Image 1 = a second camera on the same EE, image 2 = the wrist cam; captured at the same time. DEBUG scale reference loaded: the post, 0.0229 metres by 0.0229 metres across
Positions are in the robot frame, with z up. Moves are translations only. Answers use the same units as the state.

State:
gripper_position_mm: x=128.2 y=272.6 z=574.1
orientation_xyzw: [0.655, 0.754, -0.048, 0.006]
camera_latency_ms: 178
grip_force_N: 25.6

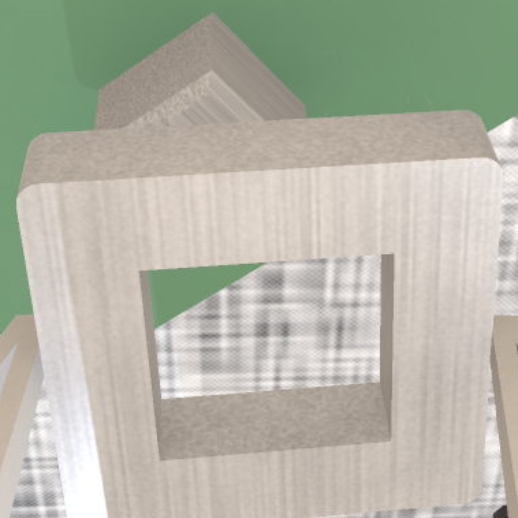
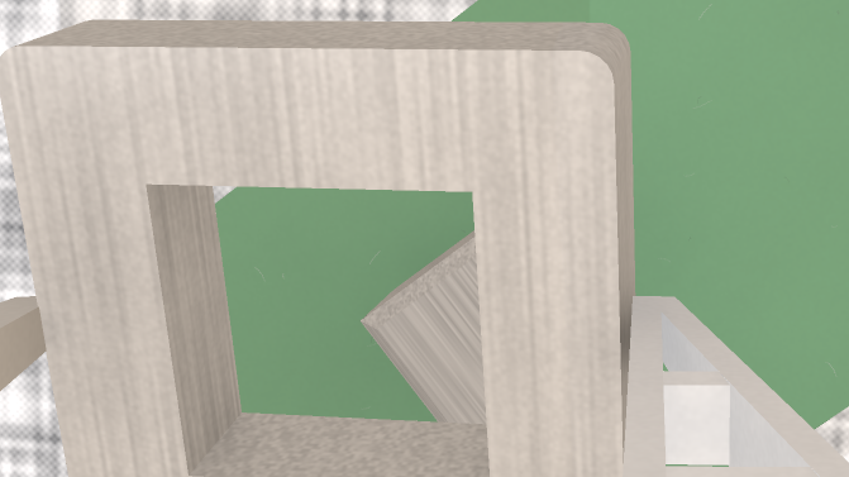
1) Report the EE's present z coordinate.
574.1 mm
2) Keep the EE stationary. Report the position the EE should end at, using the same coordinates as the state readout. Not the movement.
x=128.2 y=272.6 z=574.1
